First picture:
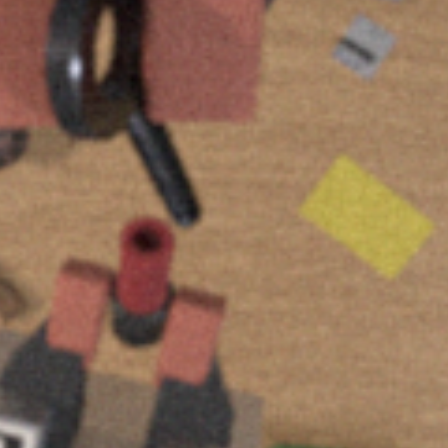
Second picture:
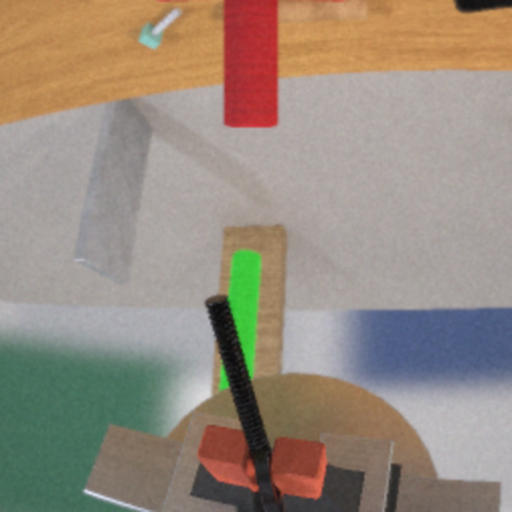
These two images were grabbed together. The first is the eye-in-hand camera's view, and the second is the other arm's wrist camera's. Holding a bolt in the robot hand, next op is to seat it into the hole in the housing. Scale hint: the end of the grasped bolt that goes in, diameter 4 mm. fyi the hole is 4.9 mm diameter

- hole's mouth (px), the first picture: (147, 239)
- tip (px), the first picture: (186, 214)
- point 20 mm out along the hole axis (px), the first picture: (154, 176)
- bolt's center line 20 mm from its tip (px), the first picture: (149, 135)
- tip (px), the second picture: (216, 298)
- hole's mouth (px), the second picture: (250, 126)
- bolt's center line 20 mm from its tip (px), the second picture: (247, 407)
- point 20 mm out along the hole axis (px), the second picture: (250, 249)
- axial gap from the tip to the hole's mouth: 25.7 mm
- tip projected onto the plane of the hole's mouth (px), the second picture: (212, 128)
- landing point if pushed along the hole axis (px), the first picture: (171, 289)
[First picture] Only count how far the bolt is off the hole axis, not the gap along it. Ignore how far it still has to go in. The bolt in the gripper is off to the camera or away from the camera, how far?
To the camera, 7.4 mm.
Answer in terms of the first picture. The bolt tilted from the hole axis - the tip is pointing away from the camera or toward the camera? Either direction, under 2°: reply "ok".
away
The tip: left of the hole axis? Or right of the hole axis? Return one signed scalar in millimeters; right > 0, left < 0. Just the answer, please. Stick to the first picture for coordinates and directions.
4.5
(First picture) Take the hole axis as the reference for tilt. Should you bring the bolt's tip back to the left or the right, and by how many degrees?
The left, 14.4°
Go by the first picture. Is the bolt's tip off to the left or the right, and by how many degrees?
The right, 14.4°
